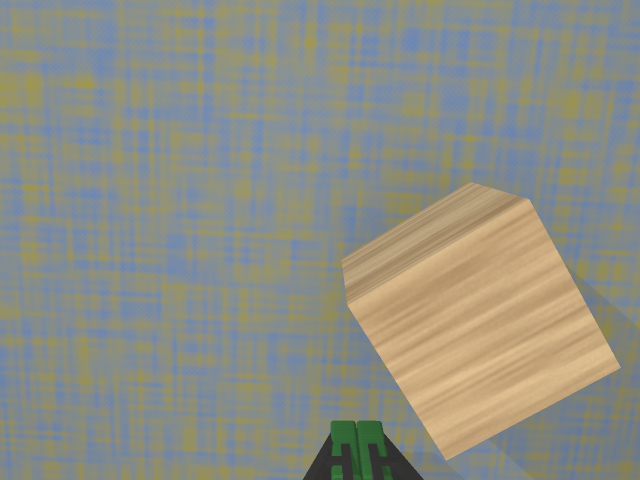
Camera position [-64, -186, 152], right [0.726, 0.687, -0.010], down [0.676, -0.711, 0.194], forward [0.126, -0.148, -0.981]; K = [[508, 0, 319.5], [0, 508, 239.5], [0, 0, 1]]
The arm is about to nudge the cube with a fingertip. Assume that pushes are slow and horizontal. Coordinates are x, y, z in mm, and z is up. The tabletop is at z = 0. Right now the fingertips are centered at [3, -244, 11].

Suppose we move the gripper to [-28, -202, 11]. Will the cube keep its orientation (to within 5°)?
No

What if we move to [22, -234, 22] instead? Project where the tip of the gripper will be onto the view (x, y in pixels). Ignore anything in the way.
[429, 472]

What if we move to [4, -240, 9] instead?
[364, 423]

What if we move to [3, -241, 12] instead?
[361, 428]
